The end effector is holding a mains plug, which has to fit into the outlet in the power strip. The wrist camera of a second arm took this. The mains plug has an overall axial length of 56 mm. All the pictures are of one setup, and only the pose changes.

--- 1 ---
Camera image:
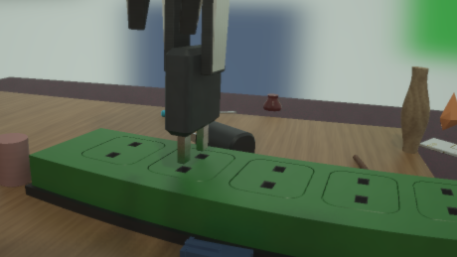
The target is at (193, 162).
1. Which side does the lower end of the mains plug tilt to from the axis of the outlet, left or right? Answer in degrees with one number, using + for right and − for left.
0

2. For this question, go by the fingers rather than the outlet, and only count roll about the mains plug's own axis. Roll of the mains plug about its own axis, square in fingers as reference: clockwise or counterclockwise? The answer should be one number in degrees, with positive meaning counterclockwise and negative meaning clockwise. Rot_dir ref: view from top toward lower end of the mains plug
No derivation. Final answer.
0

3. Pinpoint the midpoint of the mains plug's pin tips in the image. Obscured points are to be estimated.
(193, 155)

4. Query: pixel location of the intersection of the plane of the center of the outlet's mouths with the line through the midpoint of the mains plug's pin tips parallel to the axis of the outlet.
(193, 162)

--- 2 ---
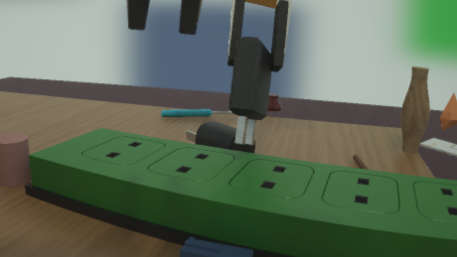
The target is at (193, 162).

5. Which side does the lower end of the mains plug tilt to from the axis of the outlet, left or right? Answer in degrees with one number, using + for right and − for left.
-5

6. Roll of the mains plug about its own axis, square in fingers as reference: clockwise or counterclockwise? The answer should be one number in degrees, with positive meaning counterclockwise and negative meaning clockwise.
-17

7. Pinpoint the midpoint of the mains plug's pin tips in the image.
(244, 144)

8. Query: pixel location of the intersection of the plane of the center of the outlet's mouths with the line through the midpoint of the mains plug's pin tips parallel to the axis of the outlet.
(244, 155)

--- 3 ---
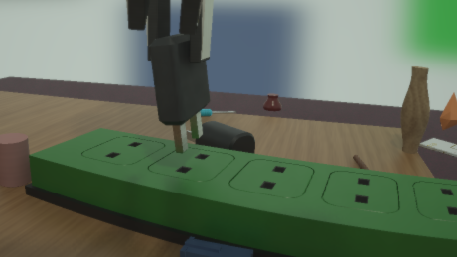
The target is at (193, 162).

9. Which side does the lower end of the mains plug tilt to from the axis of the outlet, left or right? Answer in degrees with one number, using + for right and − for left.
7

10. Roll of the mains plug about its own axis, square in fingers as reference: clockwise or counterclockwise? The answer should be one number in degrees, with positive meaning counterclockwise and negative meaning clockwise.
-5

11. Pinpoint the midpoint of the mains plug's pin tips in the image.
(190, 143)

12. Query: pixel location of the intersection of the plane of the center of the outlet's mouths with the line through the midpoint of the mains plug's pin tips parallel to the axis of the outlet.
(189, 161)

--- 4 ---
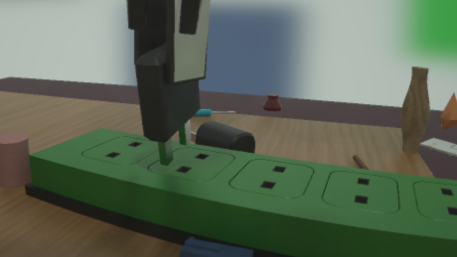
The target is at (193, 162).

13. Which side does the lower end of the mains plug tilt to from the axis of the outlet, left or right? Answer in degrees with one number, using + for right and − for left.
5

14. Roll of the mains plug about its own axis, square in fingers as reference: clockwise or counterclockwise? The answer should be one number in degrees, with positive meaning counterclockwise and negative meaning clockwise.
31

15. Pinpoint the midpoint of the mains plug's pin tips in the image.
(176, 152)

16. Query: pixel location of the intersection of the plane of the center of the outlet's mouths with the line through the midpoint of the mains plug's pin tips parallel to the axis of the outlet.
(176, 162)

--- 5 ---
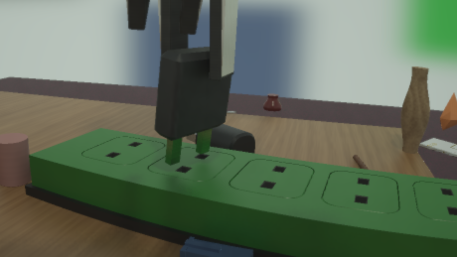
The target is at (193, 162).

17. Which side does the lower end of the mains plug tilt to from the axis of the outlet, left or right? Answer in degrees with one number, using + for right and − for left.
-5

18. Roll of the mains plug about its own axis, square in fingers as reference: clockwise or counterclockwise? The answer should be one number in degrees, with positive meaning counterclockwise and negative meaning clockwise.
-18

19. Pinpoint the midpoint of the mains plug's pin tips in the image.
(187, 157)

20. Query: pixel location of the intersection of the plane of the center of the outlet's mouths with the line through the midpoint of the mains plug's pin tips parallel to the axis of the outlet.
(187, 164)

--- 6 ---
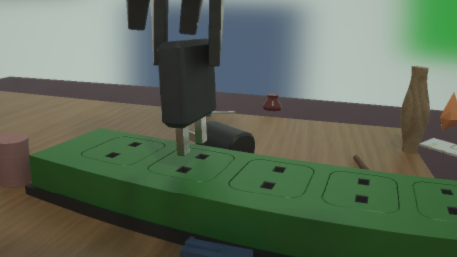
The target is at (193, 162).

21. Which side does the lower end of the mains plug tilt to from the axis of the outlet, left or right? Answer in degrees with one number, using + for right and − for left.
4

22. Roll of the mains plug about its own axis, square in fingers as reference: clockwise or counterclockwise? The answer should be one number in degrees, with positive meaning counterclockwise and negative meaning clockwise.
-23

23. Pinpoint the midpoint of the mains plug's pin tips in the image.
(192, 148)

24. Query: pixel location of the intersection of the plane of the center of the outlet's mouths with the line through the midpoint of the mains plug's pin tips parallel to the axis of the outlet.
(192, 160)

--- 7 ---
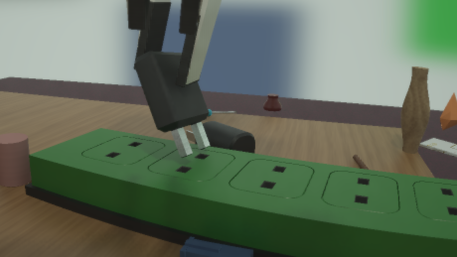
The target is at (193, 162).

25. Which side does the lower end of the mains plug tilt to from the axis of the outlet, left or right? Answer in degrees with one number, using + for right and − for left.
22

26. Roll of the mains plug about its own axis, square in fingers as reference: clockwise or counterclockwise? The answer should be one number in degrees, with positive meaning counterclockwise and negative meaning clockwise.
-4

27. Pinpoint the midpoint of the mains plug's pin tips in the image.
(196, 152)

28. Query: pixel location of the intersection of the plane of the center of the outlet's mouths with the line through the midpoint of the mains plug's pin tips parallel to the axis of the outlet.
(196, 158)

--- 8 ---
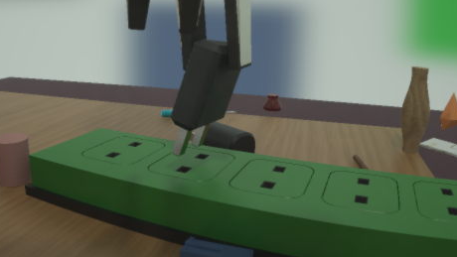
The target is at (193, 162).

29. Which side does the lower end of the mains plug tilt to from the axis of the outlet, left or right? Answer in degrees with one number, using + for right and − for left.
-17

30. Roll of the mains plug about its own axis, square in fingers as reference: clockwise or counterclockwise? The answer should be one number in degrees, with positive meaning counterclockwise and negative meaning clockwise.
1

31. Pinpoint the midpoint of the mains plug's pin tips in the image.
(187, 149)

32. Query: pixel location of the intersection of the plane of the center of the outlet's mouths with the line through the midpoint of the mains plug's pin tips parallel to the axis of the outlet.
(187, 165)
